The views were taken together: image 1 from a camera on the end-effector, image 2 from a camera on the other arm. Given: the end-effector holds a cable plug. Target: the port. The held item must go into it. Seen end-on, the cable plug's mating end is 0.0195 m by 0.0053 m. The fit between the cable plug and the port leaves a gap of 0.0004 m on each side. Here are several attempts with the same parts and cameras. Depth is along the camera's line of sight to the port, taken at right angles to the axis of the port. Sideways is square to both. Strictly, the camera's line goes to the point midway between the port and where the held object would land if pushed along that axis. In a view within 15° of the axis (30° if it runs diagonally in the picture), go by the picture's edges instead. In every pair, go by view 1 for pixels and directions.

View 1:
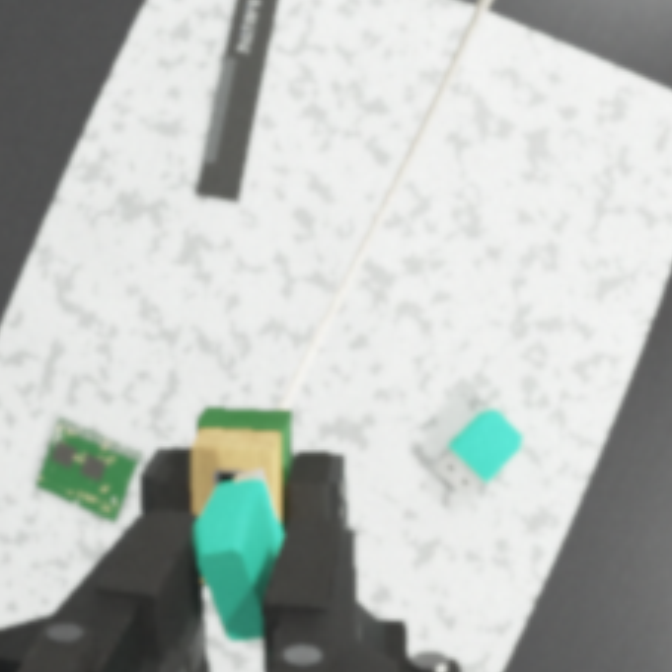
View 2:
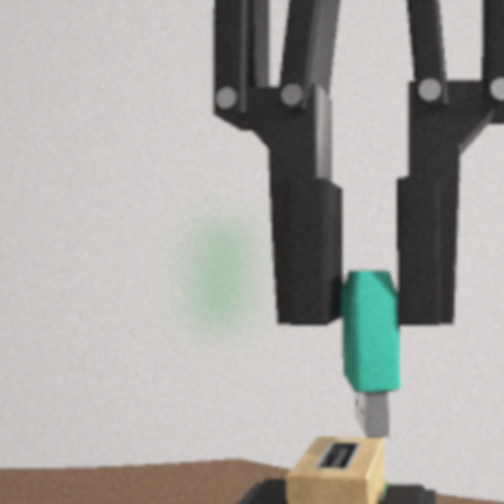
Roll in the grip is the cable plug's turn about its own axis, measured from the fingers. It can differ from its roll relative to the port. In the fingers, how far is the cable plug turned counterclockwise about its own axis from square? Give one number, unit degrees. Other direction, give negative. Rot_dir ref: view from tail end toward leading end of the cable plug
16

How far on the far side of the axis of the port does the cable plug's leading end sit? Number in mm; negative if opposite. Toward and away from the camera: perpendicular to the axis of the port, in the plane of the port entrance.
-6

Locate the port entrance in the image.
[232, 518]

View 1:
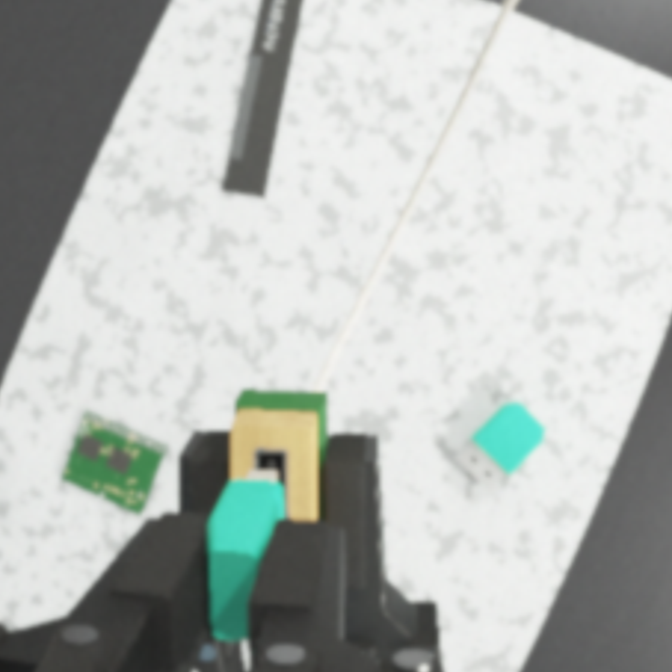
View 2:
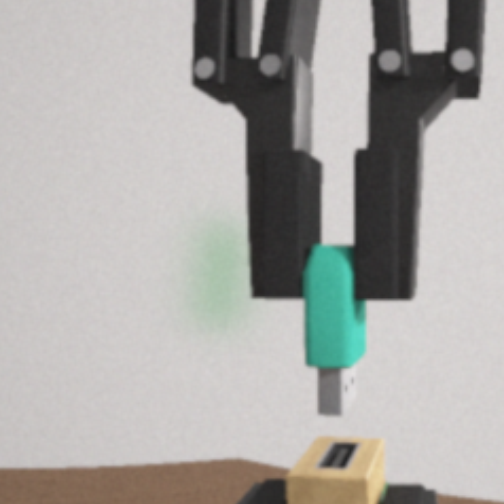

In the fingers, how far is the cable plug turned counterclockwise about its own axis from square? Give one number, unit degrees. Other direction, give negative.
0

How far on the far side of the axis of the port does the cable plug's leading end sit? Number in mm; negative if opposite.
0

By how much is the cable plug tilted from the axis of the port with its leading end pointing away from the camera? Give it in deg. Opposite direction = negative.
0

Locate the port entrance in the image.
[271, 496]

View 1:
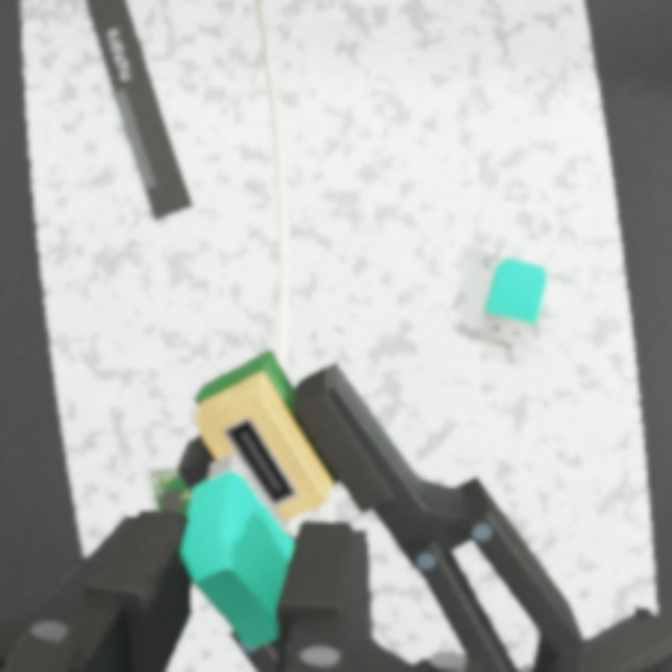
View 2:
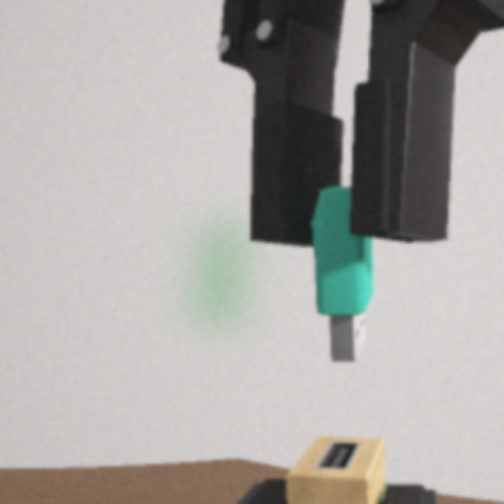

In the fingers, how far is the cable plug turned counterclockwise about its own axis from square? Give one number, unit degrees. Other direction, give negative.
31

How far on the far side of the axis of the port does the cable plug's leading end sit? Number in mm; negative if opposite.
-3

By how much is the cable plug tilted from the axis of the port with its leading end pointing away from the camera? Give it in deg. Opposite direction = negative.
-6

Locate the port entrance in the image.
[260, 462]

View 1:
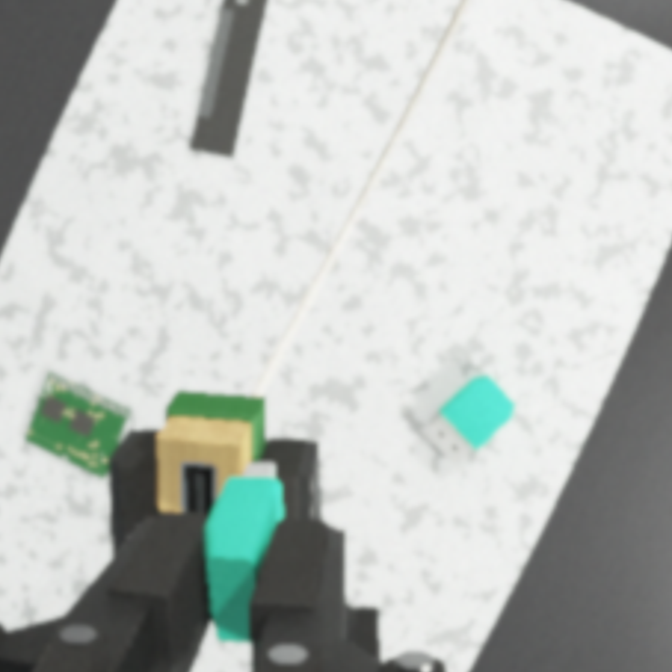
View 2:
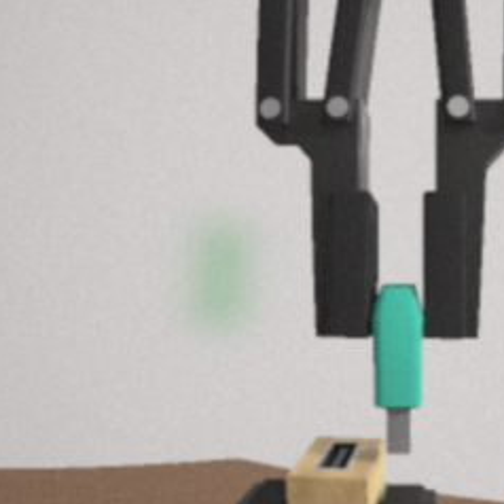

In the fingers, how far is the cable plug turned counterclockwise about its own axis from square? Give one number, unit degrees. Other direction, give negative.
2

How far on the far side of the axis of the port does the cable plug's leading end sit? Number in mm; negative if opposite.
-7

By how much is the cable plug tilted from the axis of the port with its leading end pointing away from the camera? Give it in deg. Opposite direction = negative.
0

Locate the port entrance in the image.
[199, 510]

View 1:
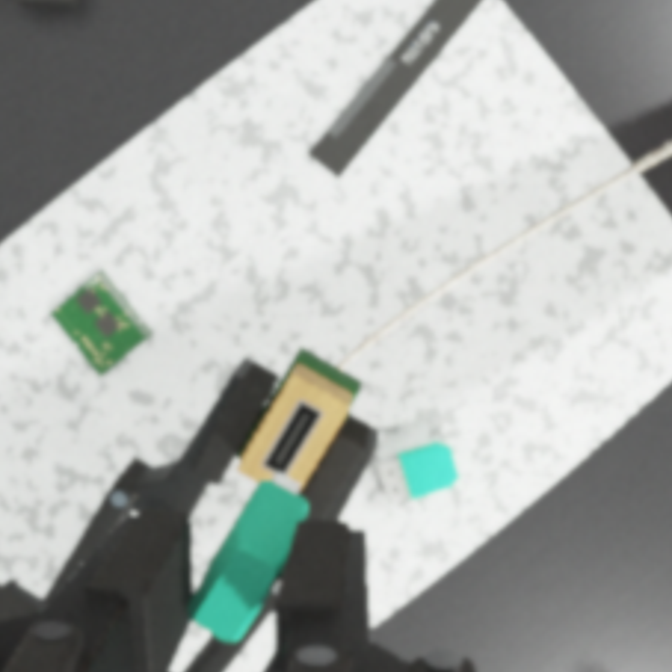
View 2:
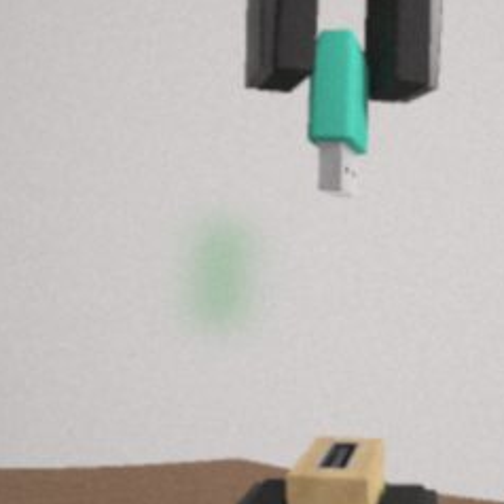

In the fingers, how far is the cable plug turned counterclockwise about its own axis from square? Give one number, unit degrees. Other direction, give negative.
-29

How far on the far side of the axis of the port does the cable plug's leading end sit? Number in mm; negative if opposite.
-3

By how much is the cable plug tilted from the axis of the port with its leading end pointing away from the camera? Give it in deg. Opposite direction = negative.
0

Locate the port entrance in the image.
[292, 439]
